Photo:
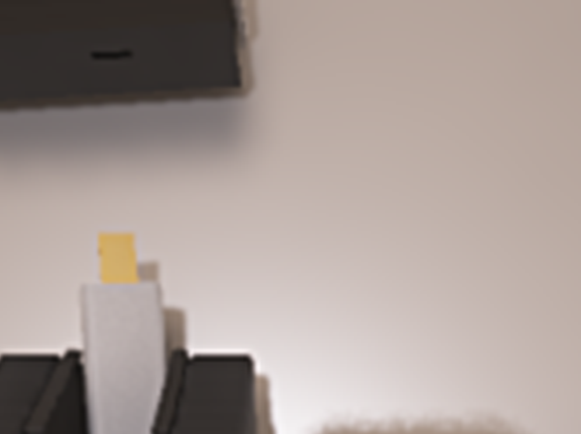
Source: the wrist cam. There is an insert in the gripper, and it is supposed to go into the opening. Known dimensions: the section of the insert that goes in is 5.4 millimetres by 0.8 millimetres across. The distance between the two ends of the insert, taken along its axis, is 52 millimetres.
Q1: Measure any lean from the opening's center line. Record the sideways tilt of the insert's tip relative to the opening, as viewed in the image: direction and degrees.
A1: Left, 2°

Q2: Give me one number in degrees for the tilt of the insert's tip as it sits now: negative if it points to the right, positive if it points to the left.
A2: +2°

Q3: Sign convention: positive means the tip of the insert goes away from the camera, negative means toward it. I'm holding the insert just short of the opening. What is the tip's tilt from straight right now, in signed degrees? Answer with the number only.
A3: -8

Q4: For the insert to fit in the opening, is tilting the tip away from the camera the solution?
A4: Yes

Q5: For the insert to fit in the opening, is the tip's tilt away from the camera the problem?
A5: No
